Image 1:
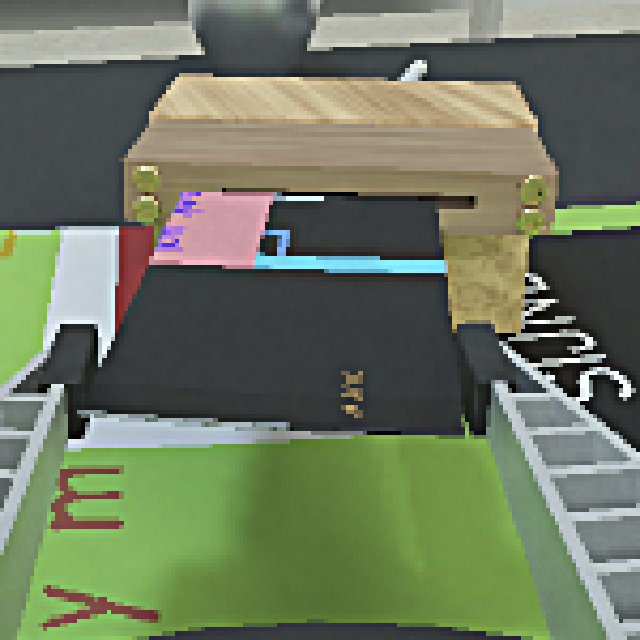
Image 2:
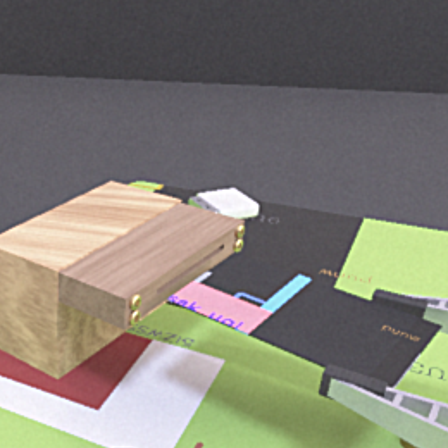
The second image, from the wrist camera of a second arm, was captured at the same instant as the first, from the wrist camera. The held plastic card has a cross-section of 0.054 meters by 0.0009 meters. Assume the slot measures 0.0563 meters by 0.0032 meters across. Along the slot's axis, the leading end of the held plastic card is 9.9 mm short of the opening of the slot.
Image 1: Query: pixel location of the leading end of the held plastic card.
(309, 197)
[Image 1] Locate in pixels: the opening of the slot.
(348, 199)
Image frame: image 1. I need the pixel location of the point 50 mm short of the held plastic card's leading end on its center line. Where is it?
(290, 308)
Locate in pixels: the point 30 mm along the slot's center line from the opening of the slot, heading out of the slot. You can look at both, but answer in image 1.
(345, 251)
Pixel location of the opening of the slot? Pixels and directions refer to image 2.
(192, 268)
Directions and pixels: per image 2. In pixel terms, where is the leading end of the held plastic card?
(202, 275)
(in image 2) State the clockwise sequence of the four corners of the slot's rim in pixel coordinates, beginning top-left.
(156, 289), (224, 243), (223, 249), (156, 296)
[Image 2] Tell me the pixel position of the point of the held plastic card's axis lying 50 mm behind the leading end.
(317, 319)
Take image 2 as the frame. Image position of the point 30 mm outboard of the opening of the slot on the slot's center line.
(254, 289)
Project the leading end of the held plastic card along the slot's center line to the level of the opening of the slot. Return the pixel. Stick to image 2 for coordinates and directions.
(182, 268)
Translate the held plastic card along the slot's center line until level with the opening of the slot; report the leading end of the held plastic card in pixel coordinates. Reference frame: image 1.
(311, 182)
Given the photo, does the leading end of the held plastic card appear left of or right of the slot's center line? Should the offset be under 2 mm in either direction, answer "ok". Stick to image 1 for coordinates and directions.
Left
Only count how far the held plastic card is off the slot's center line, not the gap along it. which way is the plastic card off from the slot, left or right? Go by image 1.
left
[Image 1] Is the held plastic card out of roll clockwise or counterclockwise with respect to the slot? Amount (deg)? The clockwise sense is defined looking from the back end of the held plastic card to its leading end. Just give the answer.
Counterclockwise, 0.1°
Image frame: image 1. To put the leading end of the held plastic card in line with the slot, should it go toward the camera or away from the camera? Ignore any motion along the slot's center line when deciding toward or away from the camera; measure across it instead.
Away
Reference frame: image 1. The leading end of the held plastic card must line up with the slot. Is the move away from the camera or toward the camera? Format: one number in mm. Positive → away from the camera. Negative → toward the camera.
3.0
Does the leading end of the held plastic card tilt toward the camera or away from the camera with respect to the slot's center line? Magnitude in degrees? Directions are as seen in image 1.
Toward, 2.3°
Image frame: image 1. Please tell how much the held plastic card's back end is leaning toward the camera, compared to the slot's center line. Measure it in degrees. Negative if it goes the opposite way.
-2.3
